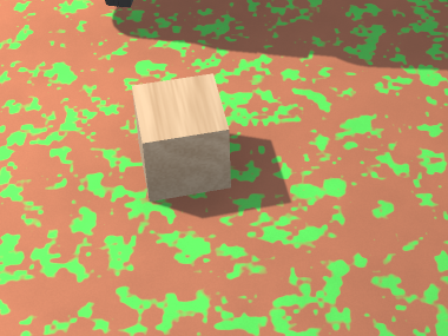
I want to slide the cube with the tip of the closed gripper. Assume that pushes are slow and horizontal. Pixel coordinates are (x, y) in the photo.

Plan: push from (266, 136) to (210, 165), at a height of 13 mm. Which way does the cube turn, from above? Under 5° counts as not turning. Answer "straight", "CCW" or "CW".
CW
